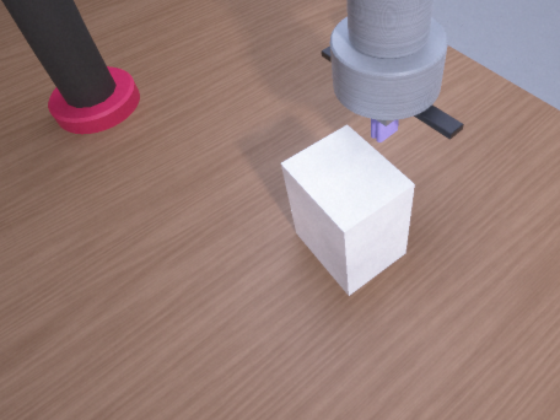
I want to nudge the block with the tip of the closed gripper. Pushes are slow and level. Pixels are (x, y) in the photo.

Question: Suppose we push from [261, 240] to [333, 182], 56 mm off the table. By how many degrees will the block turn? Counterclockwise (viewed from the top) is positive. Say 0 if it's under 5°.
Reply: -25
